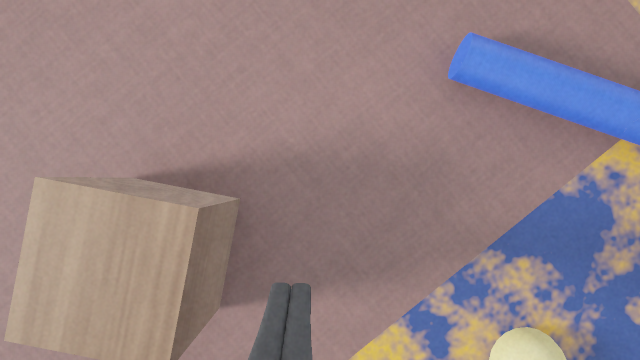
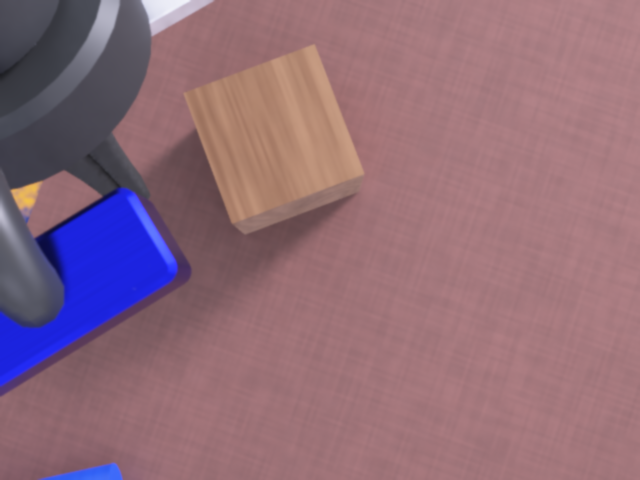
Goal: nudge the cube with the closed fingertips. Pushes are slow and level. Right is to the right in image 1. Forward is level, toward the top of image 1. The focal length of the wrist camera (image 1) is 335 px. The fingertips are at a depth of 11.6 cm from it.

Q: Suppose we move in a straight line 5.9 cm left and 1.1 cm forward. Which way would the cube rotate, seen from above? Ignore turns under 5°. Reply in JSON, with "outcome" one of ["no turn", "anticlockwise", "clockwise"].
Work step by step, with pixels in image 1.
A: The push goes from [291, 296] to [123, 265].
In image 1, it goes mostly left.
The center of mass is at [145, 255]. Projected to the push's height, it's at [125, 264].
The push's line passes through the center of mass.
Pushing left, through the center of mass, slides it with almost no turn.
Answer: {"outcome": "no turn"}
